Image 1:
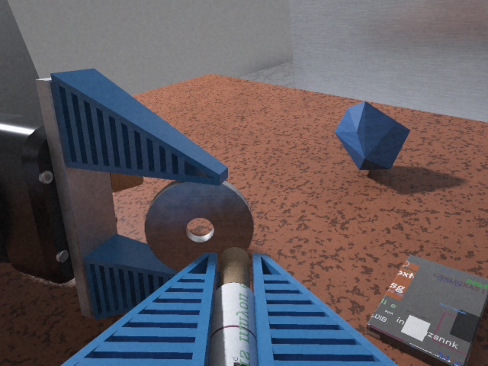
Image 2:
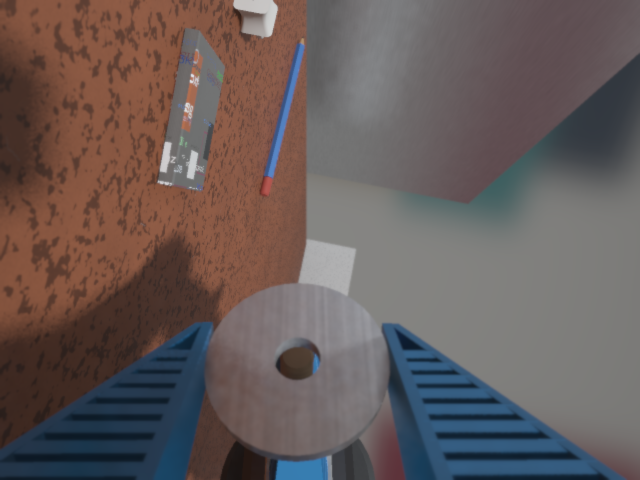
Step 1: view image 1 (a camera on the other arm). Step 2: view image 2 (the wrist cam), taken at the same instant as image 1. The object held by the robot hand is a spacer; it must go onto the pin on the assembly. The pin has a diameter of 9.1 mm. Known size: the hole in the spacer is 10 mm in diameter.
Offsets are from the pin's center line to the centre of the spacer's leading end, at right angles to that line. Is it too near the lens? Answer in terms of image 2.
Yes
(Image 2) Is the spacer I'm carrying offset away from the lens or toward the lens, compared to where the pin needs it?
It's offset toward the lens.
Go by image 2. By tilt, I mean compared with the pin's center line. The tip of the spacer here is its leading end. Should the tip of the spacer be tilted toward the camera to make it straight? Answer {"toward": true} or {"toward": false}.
{"toward": true}
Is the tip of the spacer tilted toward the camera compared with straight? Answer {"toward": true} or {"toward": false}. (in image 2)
{"toward": false}
